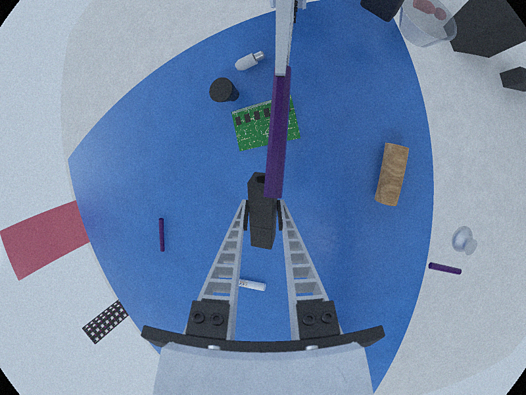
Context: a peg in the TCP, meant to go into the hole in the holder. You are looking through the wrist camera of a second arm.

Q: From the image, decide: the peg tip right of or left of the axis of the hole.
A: Right

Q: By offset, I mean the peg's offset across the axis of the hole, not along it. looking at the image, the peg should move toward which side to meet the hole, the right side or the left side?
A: the left side

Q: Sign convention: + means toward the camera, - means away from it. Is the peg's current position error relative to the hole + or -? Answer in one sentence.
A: The error is +.

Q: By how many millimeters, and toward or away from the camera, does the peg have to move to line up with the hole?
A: 25.8 mm away from the camera.

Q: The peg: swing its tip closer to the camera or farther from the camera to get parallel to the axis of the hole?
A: Farther

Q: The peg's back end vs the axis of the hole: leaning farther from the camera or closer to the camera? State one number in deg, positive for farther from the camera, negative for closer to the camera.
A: 27.5

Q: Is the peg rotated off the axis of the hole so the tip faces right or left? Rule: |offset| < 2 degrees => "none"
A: Left

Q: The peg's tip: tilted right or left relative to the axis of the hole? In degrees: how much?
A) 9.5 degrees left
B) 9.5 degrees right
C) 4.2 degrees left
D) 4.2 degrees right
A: C

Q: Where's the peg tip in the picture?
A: [272, 197]

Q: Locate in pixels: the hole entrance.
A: [263, 179]

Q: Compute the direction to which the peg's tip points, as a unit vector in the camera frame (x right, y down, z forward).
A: [-0.08, 0.99, 0.12]

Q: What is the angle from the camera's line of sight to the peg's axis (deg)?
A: 83.4 degrees

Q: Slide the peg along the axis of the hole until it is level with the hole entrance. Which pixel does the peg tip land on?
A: [272, 200]

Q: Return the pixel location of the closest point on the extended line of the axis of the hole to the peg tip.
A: [263, 175]
